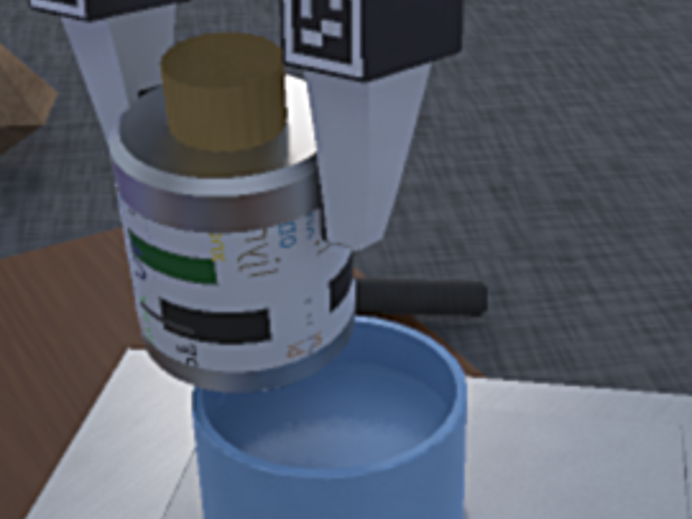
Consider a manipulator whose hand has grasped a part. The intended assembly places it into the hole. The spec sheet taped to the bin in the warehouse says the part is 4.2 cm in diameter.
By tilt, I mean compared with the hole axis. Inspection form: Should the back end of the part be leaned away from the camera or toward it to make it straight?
The back end should be leaned 6.4° away from the camera.

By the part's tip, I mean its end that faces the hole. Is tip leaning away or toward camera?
away

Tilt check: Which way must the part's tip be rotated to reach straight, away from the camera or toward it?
The tip must be rotated 6.4° toward the camera.

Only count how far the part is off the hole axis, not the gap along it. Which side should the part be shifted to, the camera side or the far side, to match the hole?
The camera side, 12.4 mm.

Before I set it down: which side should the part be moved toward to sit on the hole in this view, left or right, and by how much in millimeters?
Right, 15.0 millimeters
